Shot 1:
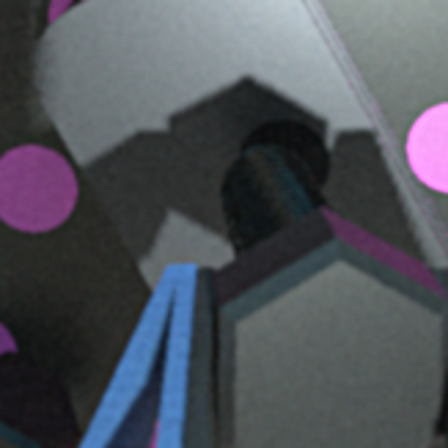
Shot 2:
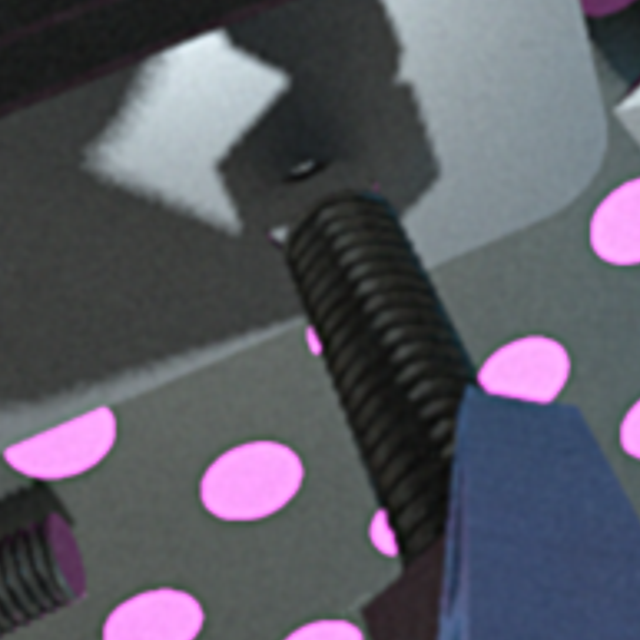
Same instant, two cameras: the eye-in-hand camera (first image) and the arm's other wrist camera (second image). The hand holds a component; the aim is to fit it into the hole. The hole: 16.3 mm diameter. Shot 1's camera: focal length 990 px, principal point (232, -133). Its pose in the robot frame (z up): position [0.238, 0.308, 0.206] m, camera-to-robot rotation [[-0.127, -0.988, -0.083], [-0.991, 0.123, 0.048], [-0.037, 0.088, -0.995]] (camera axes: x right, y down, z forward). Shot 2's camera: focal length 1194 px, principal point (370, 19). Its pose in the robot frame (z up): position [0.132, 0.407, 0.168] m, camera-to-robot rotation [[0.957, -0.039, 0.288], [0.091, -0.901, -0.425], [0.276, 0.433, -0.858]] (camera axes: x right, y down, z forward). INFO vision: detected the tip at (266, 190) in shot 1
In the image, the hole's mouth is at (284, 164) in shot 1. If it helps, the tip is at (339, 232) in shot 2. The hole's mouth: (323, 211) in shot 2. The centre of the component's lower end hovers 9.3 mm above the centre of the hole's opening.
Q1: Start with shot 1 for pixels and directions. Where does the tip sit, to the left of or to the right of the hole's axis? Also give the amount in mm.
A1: 3.1 mm left
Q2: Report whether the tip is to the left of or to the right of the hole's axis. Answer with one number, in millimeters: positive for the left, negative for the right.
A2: 3.1
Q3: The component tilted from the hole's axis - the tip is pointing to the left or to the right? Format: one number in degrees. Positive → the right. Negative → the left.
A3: -7
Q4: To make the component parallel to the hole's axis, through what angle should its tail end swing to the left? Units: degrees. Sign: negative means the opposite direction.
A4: 7
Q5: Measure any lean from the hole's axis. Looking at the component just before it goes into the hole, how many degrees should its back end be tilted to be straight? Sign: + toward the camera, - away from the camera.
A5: -5°
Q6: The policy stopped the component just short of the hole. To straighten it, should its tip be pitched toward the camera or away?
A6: Its tip should be pitched toward the camera.
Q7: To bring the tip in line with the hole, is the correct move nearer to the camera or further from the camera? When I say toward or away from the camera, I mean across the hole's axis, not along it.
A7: Nearer
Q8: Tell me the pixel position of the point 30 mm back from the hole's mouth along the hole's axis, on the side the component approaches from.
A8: (287, 244)
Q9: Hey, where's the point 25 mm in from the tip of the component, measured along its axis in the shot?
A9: (288, 248)
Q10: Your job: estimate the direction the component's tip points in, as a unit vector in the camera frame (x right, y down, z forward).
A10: [-0.09, 0.00, 1.00]
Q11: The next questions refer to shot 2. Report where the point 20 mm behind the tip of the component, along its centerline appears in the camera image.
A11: (392, 351)
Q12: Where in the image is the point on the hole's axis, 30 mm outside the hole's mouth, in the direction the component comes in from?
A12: (386, 360)
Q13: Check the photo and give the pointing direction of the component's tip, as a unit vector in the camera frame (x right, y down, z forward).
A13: [-0.32, -0.55, 0.77]
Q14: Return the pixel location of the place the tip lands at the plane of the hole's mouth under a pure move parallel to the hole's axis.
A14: (321, 192)
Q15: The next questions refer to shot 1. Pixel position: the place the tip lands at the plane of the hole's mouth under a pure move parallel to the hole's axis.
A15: (266, 168)
